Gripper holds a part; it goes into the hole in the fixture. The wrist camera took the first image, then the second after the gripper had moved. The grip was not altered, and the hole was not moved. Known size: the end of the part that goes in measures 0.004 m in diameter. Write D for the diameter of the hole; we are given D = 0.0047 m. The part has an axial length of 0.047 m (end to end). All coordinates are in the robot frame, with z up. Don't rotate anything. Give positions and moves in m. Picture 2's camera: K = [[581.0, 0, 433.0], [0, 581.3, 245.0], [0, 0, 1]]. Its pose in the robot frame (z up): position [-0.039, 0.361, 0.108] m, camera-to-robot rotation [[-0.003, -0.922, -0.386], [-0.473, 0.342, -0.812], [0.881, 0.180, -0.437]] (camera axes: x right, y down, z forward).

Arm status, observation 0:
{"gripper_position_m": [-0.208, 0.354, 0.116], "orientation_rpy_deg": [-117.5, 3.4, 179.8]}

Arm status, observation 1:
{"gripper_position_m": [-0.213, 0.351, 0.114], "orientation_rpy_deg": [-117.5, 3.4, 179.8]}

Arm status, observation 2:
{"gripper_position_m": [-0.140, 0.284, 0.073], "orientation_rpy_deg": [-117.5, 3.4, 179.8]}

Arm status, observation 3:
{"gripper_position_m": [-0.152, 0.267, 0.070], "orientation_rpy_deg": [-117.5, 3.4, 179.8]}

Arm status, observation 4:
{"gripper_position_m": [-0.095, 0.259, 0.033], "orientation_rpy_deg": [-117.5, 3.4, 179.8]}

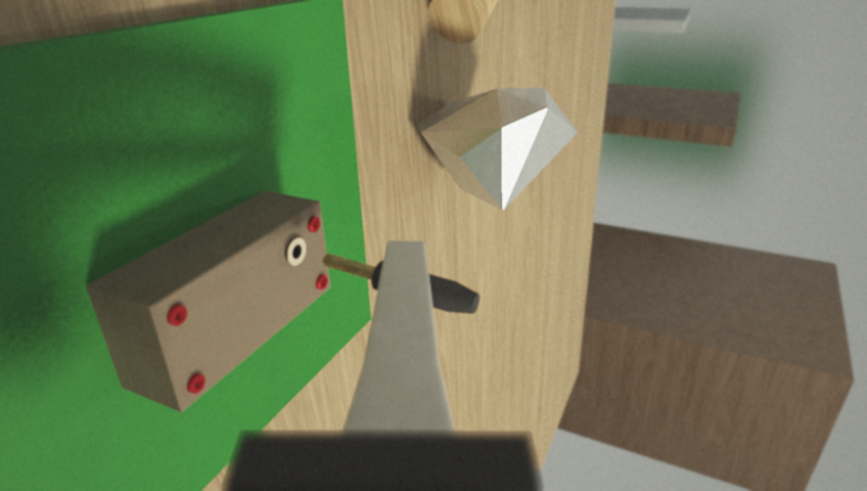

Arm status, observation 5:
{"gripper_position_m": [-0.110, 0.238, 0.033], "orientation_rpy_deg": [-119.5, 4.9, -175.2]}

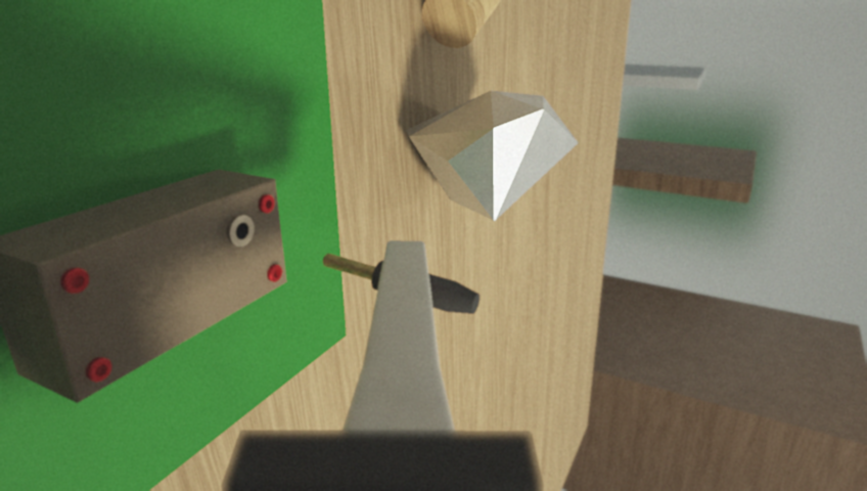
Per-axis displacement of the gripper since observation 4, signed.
[-0.015, -0.021, 0.000]

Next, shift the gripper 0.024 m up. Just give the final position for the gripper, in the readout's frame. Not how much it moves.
[-0.110, 0.238, 0.057]

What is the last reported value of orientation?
[-119.5, 4.9, -175.2]
